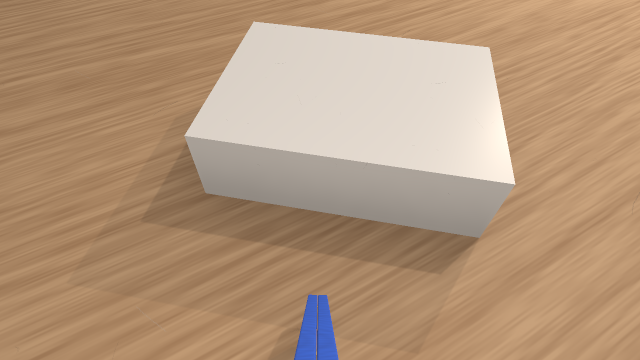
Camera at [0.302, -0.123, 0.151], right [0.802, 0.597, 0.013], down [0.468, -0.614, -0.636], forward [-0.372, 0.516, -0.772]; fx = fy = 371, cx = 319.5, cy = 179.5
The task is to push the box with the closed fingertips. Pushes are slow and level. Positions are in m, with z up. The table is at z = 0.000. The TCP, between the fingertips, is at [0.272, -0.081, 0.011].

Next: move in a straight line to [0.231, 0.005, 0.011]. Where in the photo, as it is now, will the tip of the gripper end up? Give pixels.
[353, 137]

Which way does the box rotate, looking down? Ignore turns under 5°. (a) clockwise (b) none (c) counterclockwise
b

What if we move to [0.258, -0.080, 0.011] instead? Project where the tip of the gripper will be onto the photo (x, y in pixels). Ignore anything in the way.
[291, 285]

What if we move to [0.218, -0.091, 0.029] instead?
[190, 226]
